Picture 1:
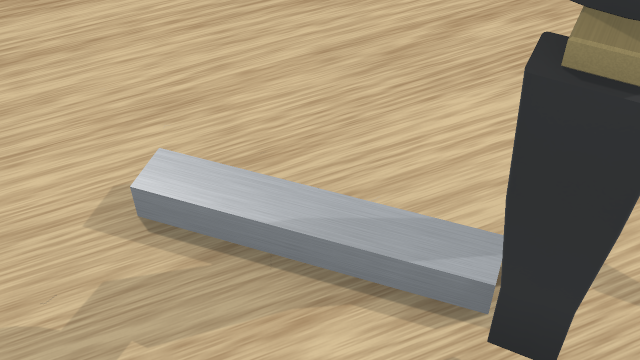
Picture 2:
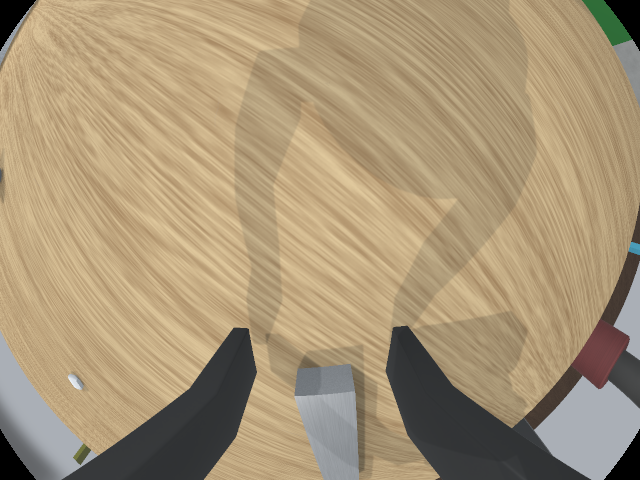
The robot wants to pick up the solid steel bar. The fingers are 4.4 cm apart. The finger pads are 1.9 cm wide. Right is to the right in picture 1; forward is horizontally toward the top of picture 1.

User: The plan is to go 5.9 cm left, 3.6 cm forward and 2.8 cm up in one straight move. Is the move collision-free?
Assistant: Yes
